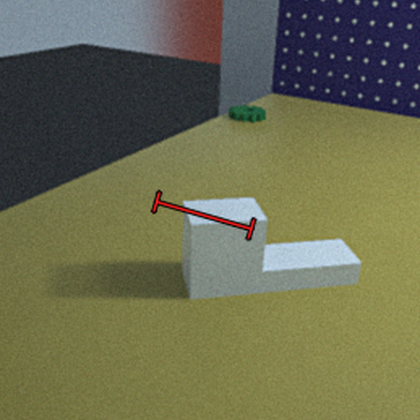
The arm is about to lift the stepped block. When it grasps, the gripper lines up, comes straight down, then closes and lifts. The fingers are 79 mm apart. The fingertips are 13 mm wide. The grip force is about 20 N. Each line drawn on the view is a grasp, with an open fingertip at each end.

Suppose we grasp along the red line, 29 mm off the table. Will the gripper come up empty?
Yes.
